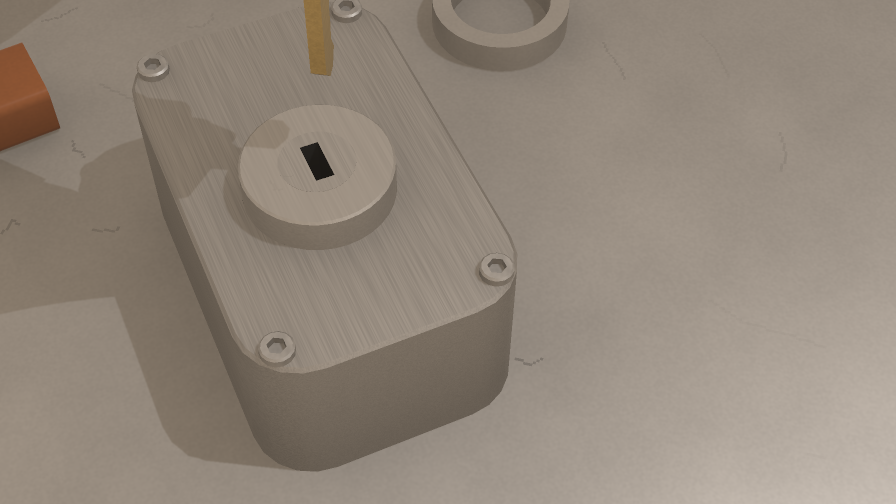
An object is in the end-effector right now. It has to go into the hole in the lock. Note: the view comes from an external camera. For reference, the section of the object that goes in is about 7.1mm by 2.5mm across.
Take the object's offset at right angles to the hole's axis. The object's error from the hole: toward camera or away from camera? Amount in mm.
Away from camera, 4 mm.

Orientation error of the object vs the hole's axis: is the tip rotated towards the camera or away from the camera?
away

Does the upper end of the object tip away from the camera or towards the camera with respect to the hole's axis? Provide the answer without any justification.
towards

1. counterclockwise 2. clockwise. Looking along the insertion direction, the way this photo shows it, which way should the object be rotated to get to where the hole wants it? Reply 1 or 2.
1

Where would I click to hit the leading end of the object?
(323, 70)

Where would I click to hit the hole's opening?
(316, 161)

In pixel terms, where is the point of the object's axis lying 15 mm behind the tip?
(318, 2)

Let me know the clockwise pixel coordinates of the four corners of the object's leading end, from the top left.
(317, 64), (333, 66), (330, 76), (314, 74)

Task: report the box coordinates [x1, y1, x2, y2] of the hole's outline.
[299, 142, 334, 181]

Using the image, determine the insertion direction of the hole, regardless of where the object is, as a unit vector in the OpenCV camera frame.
[-0.01, 0.60, 0.80]

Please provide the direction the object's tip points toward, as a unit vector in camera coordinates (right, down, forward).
[-0.01, 0.57, 0.82]

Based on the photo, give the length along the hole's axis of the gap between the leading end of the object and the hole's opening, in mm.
17 mm

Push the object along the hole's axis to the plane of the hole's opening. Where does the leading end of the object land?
(330, 140)

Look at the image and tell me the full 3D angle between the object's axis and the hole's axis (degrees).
2°
